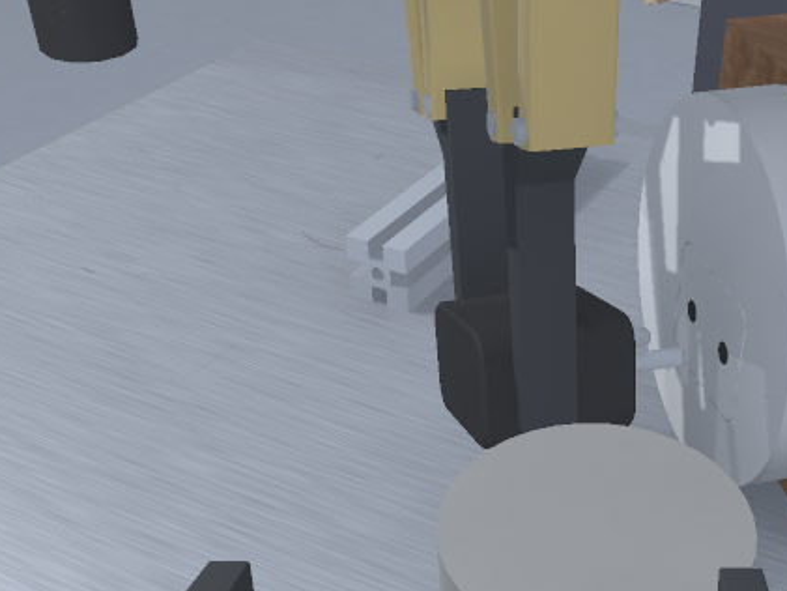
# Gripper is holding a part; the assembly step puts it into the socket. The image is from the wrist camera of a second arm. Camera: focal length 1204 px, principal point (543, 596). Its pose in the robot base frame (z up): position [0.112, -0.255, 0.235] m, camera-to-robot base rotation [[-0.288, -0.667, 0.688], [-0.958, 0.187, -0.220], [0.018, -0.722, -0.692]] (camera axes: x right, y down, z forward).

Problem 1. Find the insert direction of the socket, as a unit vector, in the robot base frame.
[0.00, -1.00, 0.00]
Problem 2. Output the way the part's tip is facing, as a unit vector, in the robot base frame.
[0.04, -1.00, -0.04]
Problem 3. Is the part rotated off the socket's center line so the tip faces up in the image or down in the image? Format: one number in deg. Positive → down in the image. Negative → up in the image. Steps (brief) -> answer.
Tip at (663, 345)
30 mm back along its center line: (542, 362)
If it were straight, that would be at (541, 364)
The difference has a component of 1.8 px up in the image
At about 4.47 px/mm, that's 1.8 / 4.47 = 0.4 mm
Its tail end leans asin(0.4 / 30) = 1° that way, so its tip points down in the image
So: 1
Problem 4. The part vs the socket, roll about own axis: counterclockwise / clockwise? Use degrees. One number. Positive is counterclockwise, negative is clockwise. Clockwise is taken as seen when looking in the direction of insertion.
17
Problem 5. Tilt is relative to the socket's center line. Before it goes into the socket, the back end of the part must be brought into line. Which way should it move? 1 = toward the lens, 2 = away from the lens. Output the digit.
2
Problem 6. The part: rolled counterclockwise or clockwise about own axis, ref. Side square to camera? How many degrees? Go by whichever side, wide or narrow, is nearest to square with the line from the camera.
clockwise, 17°
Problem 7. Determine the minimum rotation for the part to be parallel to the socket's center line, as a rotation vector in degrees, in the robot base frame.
[-2, 0, -2]
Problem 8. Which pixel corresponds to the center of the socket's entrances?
(707, 331)
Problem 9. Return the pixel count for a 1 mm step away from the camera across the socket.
1.6
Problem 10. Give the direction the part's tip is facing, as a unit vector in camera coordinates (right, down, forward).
[0.95, -0.18, 0.27]
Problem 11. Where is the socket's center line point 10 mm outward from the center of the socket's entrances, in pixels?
(667, 337)
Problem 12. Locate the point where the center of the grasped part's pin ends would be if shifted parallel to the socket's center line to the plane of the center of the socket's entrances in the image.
(706, 339)
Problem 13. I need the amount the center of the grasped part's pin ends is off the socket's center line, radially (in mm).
2.2 mm
